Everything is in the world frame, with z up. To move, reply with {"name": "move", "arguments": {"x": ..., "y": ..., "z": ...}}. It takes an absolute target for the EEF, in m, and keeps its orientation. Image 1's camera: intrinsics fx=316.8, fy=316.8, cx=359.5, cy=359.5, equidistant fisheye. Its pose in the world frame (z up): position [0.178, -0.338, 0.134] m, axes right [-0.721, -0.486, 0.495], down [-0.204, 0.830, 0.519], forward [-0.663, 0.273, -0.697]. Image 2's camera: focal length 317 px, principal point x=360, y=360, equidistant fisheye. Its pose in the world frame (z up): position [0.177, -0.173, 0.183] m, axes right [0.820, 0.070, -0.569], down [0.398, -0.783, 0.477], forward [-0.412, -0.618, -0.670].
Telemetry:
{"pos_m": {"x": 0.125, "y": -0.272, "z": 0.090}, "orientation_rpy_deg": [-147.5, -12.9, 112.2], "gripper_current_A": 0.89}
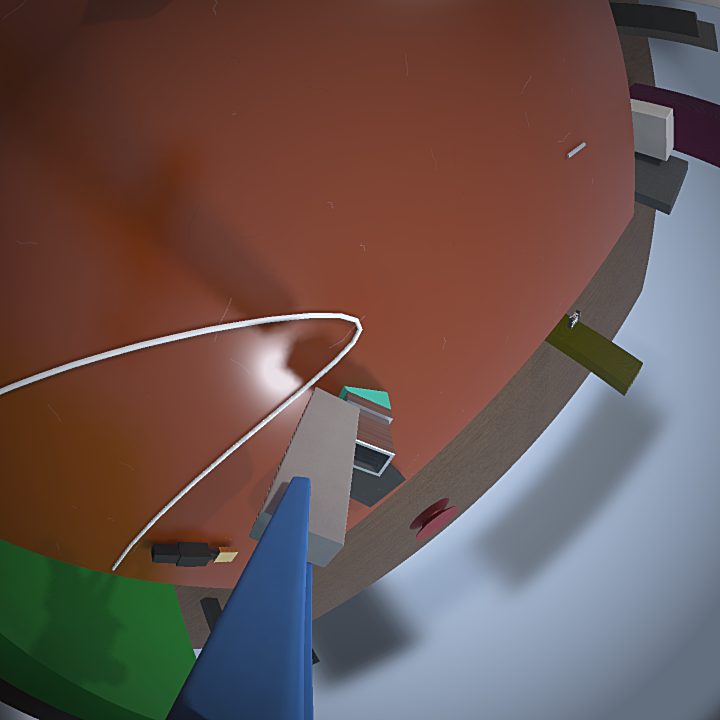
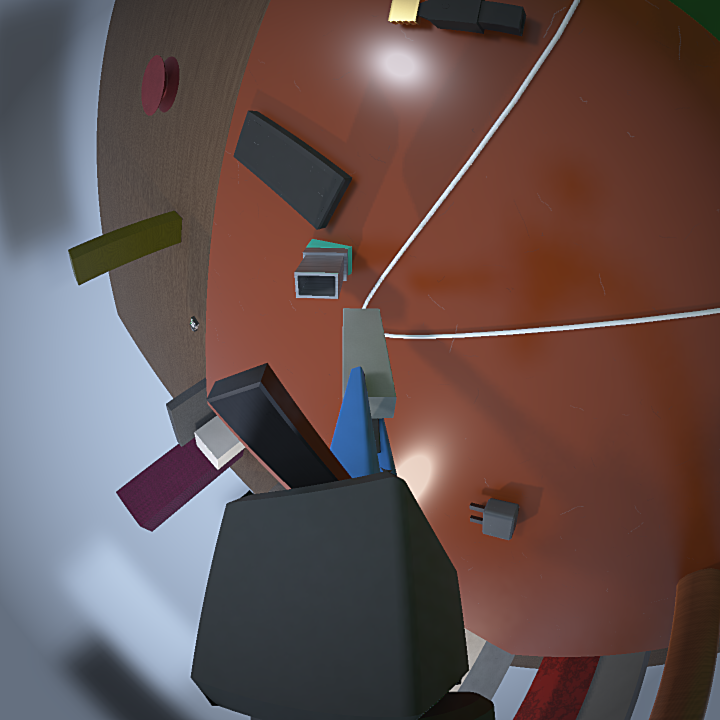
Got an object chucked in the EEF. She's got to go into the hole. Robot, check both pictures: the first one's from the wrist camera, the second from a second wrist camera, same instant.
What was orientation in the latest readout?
[-147.5, -12.9, 112.2]

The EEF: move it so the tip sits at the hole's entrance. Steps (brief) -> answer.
Now at {"x": 0.125, "y": -0.272, "z": 0.090}
Move by {"x": -0.025, "y": 0.019, "z": 0.014}
x: 0.125 - 0.025 = 0.100
y: -0.272 + 0.019 = -0.253
z: 0.090 + 0.014 = 0.104
Final answer: {"name": "move", "arguments": {"x": 0.100, "y": -0.253, "z": 0.104}}
